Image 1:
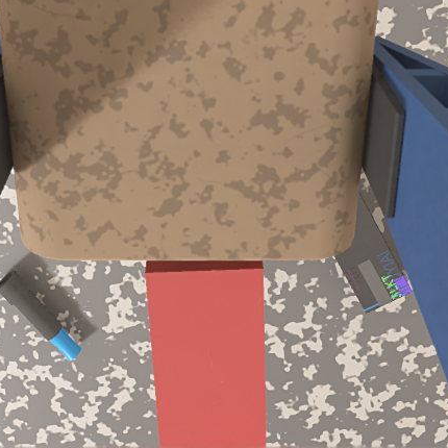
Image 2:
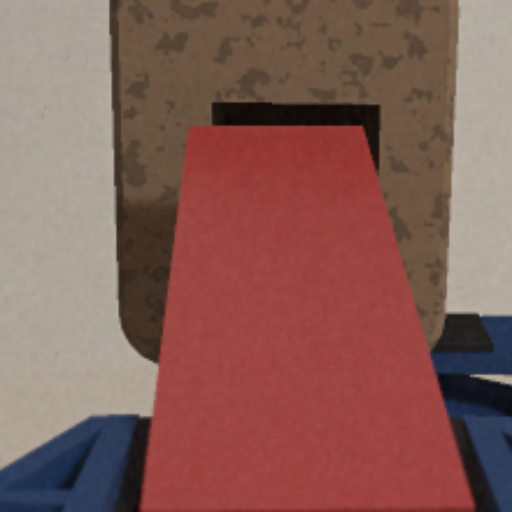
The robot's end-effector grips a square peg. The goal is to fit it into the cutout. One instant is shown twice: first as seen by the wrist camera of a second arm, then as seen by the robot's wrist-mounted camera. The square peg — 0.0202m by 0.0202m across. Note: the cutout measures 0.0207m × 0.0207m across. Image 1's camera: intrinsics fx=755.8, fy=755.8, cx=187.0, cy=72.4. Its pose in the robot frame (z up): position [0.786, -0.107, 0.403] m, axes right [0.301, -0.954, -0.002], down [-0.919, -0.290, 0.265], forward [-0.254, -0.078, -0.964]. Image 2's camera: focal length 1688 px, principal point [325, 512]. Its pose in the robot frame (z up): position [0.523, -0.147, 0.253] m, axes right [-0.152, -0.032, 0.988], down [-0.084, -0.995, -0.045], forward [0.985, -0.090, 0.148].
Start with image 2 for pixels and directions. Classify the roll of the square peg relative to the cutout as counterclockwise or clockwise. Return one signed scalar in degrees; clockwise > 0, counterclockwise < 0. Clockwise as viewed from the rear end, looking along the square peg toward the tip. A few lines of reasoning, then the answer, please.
Across its tip, its midline runs from [190, 210] to [360, 210]
Matched to the cutout, that would run from [190, 209] to [360, 210]
So it's rolled about 1° counterclockwise
=> -1
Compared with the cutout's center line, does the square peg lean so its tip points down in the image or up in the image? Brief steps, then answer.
Tip at [276, 210]
50 mm back along its center line: [286, 355]
If it were straight, that would be at [271, 328]
The difference has a component of 26.6 px down in the image
At about 10.48 px/mm, that's 26.6 / 10.48 = 2.5 mm
Its rear end leans asin(2.5 / 50) = 3° that way, so its tip points up in the image
=> Up
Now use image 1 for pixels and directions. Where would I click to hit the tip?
[203, 237]
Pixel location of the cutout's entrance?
[201, 194]
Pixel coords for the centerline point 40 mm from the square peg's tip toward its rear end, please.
[211, 405]
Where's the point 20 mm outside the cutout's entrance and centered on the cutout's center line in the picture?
[200, 287]
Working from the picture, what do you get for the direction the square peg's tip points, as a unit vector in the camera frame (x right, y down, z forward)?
[-0.05, -0.93, -0.37]
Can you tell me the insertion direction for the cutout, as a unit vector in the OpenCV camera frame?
[0.00, -0.92, -0.39]
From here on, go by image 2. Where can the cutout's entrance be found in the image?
[295, 187]
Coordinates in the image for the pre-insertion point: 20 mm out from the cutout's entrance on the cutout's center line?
[295, 223]
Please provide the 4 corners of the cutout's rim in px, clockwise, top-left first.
[211, 102], [380, 104], [375, 269], [213, 267]
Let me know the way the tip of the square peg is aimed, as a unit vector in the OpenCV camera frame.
[-0.05, -0.43, 0.90]
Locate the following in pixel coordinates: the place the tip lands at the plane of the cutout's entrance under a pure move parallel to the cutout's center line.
[276, 191]
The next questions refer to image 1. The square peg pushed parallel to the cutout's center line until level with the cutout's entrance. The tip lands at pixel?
[204, 187]
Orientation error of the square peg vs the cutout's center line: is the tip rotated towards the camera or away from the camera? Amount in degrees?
Away, 1°
